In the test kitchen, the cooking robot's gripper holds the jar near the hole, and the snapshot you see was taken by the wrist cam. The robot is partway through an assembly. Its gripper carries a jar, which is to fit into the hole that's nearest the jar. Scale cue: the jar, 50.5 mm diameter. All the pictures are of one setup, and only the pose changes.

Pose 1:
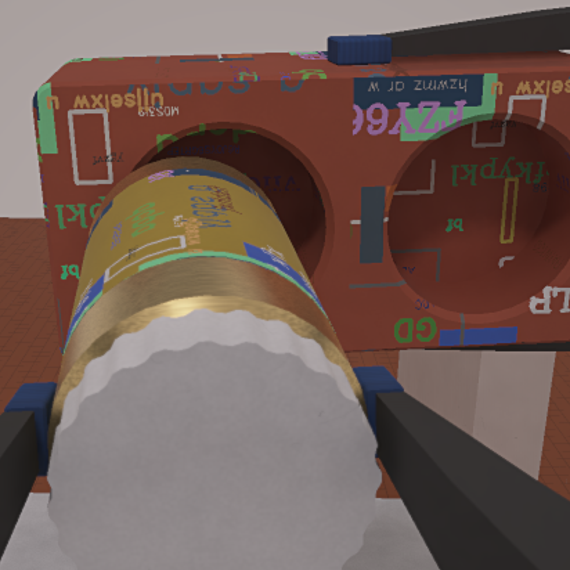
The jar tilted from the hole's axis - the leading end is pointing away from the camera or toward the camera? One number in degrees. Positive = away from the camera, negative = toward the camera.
0

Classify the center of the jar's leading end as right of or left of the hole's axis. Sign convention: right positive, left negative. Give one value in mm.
-10

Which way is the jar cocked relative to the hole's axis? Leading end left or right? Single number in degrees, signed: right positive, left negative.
-2
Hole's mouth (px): [225, 233]

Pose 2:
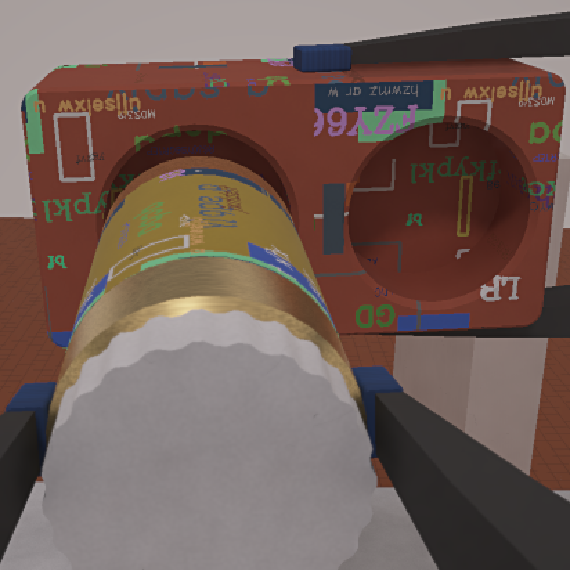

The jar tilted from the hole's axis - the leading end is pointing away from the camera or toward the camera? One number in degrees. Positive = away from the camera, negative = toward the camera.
0

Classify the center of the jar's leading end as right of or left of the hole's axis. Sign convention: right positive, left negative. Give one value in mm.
0

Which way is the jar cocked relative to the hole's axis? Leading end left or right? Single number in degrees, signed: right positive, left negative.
0
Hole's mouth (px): [198, 226]
